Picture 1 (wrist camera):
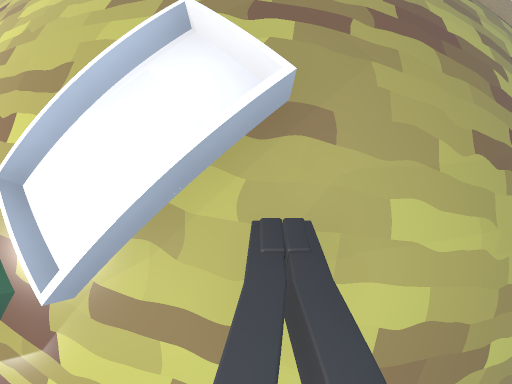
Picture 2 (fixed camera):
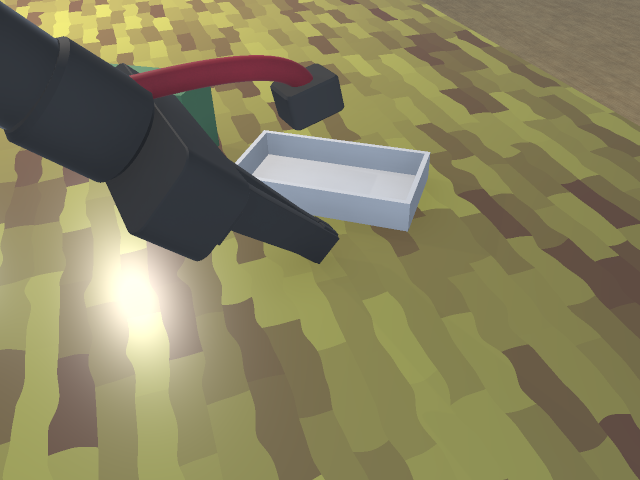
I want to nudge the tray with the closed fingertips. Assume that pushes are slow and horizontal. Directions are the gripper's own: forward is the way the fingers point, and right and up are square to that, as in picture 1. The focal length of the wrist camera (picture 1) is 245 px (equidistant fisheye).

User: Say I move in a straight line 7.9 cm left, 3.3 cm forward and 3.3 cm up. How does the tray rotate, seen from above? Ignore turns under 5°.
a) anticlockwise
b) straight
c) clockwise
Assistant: b
